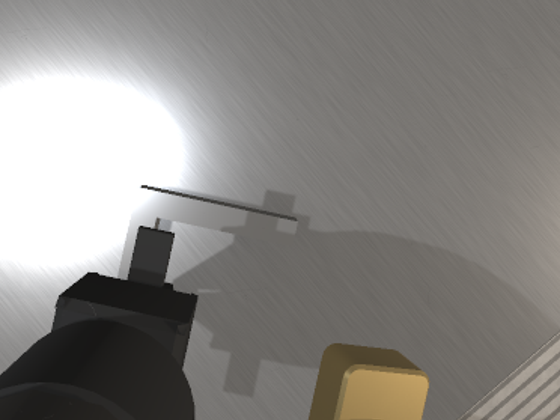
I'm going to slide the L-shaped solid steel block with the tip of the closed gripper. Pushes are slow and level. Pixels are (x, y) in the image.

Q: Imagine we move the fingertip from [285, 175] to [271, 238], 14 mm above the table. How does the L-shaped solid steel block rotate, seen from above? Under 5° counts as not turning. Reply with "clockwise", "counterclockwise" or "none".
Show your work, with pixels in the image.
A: In the image, it goes mostly down.
The center of mass is at [186, 231].
The push's line passes right of the center of mass.
Pushing down, right of the center of mass, turns it clockwise.
Answer: clockwise
